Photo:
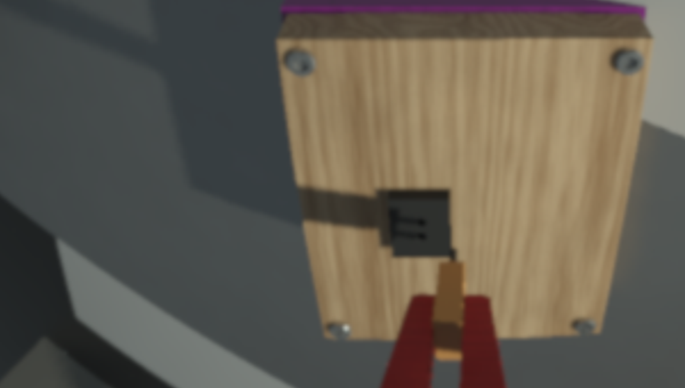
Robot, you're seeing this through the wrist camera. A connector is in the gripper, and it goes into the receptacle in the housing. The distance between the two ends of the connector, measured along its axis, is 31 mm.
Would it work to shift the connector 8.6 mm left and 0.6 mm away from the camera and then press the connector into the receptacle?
Not yet. Swing the connector's rear end 4° right and 10° away from the camera, pivoting on its tip. Then make that move, and guide it straight in.
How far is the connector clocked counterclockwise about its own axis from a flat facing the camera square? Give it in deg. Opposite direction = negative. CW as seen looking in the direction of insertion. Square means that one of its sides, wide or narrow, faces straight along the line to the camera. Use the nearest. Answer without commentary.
+5
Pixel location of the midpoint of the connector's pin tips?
(454, 259)
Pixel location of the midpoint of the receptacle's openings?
(420, 230)
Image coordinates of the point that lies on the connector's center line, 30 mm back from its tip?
(448, 339)
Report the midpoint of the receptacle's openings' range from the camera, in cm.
18.8 cm
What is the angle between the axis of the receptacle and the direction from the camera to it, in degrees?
43°
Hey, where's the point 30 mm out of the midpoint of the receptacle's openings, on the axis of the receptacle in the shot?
(419, 317)
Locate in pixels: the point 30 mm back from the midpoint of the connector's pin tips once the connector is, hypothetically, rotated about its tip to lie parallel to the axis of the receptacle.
(457, 354)
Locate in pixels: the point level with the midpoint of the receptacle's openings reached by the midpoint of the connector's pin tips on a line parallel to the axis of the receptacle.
(453, 228)
